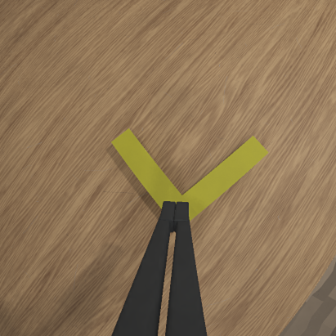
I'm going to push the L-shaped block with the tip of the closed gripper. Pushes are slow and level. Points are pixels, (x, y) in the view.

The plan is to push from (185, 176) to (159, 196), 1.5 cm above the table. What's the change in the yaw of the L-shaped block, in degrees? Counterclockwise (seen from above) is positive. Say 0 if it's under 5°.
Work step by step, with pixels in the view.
In the view, it goes mostly left.
The center of mass is at (186, 177).
The push's line passes through the center of mass.
Pushing left, through the center of mass, slides it with almost no turn.
Answer: 0
